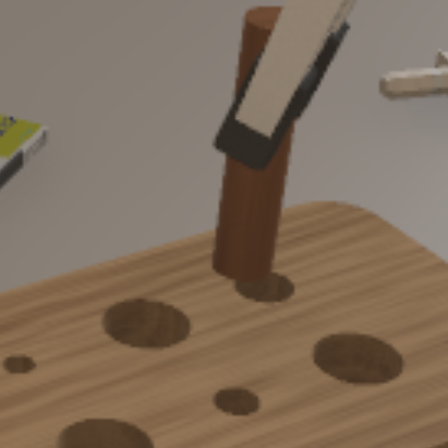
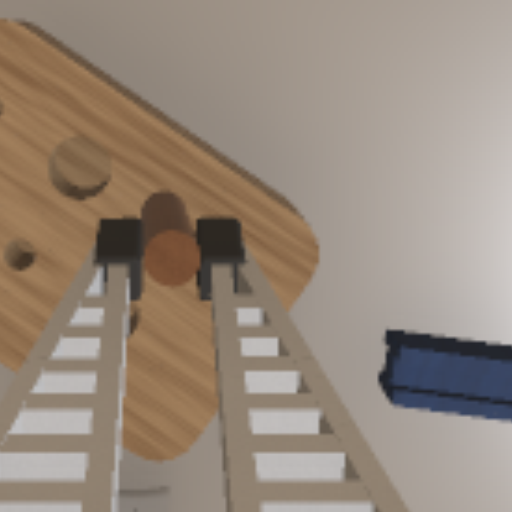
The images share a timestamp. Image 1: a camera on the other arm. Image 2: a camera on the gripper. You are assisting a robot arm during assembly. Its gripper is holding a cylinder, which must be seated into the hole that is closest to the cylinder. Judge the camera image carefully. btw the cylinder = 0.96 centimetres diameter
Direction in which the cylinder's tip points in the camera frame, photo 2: [-0.02, -0.05, 1.00]
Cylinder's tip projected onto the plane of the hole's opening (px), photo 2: (163, 210)
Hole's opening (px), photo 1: (263, 286)
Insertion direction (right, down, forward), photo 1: [-0.05, 0.81, 0.59]
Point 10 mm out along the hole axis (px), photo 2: (167, 238)
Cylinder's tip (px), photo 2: (163, 213)
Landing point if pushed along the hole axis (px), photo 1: (239, 282)
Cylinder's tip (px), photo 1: (241, 266)

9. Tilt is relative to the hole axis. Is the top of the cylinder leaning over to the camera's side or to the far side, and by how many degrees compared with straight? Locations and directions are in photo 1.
To the far side, 2.2 degrees.

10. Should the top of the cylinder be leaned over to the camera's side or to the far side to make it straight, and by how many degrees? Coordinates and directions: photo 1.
To the camera's side, 2.2 degrees.
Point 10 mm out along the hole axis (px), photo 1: (271, 232)
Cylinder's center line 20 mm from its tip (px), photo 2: (167, 232)
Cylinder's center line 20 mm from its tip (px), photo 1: (258, 152)
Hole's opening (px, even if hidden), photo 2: (167, 228)
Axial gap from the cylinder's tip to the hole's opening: 3.0 mm

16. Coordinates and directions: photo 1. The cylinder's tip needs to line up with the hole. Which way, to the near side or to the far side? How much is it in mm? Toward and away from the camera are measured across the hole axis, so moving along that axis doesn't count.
0.1 mm to the near side

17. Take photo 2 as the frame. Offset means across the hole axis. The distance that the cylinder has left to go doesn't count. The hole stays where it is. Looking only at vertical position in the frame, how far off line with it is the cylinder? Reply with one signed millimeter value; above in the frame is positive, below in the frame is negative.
+3.8 mm

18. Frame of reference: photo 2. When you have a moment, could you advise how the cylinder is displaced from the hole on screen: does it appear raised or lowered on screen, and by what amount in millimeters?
Raised, 3.8 mm

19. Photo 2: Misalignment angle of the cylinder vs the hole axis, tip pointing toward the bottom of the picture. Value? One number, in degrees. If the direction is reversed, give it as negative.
+0.2
